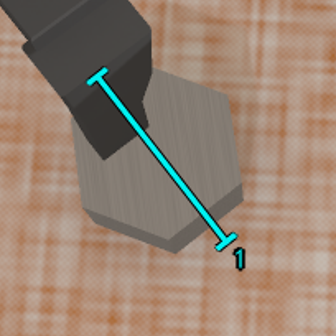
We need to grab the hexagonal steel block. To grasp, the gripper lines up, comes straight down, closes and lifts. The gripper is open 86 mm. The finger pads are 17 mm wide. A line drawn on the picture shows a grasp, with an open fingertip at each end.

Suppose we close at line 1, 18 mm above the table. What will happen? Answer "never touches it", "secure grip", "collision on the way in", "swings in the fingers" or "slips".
secure grip
